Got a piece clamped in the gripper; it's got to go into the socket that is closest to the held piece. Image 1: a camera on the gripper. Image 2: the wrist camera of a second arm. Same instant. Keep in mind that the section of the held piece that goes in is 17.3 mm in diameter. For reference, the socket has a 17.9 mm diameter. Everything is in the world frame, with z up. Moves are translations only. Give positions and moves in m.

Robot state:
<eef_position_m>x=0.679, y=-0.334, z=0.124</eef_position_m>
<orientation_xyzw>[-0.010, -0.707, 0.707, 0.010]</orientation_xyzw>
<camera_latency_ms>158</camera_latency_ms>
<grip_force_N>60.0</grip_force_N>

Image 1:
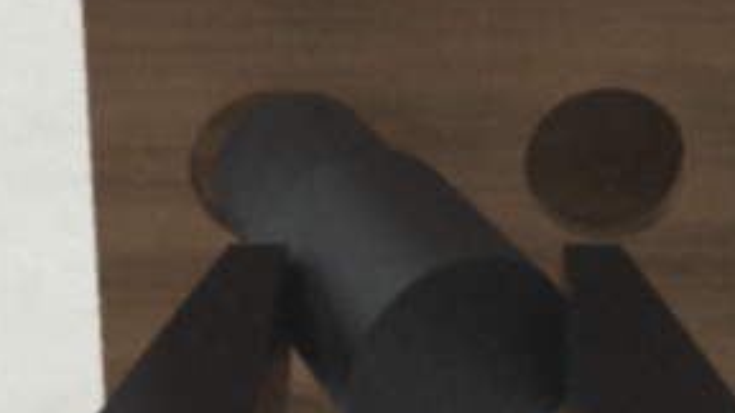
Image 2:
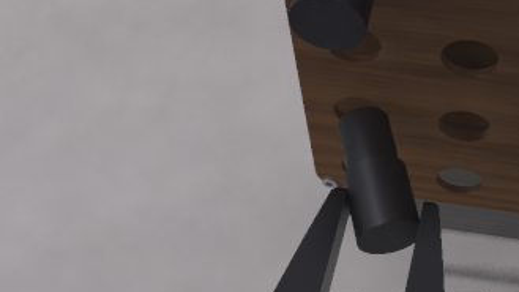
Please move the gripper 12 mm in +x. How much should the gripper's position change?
x=0.012, y=0.000, z=0.000
